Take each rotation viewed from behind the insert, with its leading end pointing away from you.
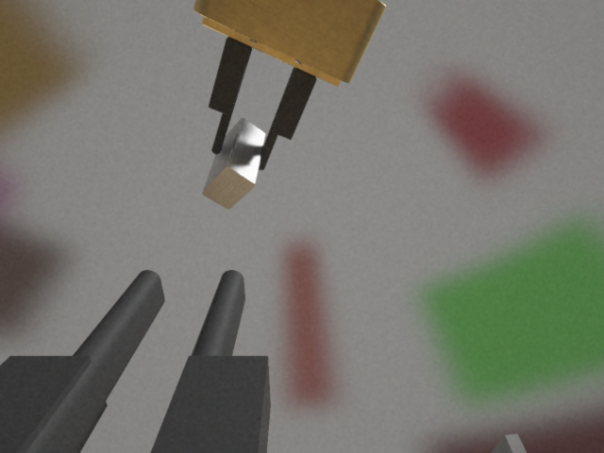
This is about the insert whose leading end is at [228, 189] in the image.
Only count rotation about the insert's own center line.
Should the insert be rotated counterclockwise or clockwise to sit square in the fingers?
clockwise

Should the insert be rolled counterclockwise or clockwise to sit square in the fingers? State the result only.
clockwise
